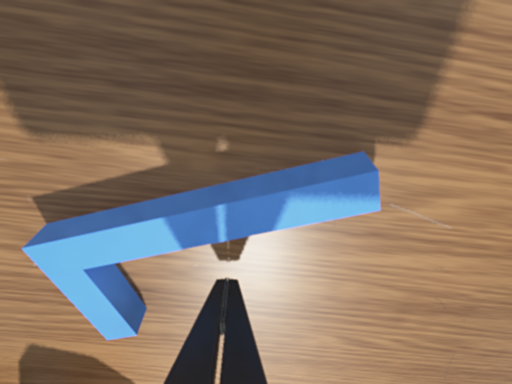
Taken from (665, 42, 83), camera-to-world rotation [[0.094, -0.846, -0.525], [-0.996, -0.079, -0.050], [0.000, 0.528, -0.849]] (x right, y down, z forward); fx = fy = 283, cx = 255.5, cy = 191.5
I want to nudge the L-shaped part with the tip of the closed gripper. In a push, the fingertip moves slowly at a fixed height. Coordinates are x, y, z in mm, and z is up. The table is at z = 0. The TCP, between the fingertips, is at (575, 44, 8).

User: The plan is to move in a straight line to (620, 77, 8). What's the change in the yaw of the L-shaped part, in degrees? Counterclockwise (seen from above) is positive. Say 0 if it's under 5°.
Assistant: 21

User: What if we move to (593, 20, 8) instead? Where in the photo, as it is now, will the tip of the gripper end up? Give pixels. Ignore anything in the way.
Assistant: (296, 254)

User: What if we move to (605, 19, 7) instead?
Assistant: (306, 228)
